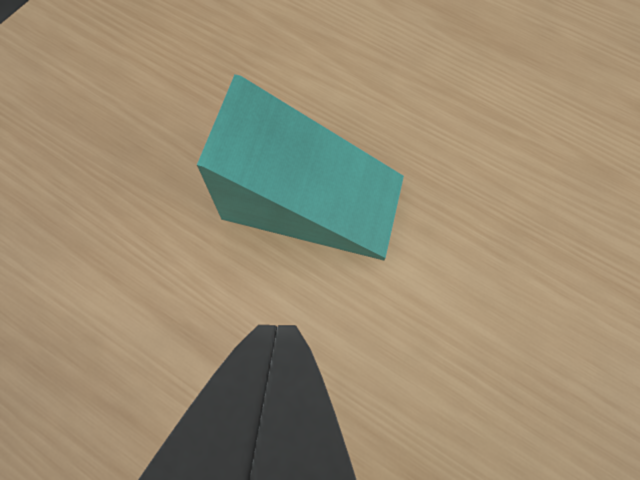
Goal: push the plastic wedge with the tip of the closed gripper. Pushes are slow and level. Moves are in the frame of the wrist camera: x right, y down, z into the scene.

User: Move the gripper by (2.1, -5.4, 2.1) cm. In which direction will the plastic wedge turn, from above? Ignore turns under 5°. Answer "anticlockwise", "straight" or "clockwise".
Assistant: anticlockwise

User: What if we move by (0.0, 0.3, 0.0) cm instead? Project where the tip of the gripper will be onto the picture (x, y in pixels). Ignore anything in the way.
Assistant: (277, 347)

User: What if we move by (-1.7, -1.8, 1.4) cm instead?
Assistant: (229, 268)
